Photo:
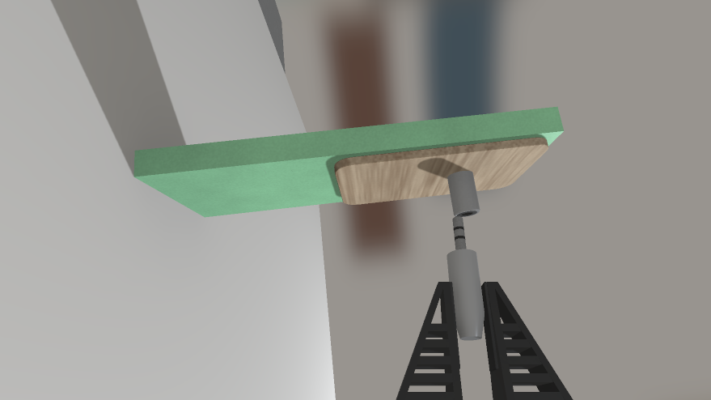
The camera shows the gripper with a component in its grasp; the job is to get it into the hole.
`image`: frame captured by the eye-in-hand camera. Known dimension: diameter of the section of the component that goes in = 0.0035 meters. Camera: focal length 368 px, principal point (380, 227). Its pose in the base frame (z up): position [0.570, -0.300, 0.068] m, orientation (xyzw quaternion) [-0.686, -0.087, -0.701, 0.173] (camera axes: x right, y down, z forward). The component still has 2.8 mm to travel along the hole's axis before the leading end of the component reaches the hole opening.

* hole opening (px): (467, 213)
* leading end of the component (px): (457, 217)
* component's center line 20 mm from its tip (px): (463, 272)
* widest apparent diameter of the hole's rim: 11 px
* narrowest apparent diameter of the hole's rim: 3 px
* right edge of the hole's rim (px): (472, 212)
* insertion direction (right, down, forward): [-0.12, -0.97, 0.23]
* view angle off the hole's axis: 77°
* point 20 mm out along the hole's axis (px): (476, 267)
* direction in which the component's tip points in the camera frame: [0.00, -0.88, 0.47]
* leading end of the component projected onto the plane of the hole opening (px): (456, 209)
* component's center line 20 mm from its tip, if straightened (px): (467, 275)
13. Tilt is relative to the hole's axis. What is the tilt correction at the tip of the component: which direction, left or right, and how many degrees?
Left, 3°
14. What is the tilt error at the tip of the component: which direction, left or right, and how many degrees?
Right, 3°
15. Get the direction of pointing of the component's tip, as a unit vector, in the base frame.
[0.11, 0.99, 0.12]
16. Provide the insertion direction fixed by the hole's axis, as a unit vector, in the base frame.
[-0.14, 0.99, 0.00]
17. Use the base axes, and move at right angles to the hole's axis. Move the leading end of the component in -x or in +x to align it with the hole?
+x
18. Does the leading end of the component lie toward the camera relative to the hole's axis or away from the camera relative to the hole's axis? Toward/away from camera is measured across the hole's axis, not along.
toward
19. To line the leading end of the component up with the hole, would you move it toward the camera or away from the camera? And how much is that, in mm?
9 mm away
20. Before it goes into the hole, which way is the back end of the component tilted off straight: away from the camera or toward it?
The back end is tilted 16° toward the camera.
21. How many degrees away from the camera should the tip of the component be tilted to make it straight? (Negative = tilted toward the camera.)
-16°
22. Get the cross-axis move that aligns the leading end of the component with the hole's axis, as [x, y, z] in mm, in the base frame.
[7.6, 1.1, 5.7]
